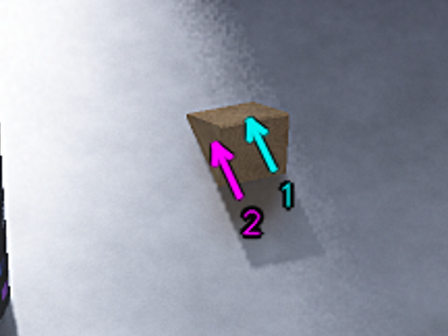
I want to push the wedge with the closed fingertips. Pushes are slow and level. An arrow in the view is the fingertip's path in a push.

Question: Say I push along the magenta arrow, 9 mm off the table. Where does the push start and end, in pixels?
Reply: From (239, 196) to (215, 145)

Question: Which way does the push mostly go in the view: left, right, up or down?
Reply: up

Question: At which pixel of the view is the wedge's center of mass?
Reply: (241, 135)

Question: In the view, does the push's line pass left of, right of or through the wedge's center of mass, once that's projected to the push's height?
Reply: Left of it

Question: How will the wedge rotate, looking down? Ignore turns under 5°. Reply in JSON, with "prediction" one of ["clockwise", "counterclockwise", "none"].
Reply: {"prediction": "clockwise"}
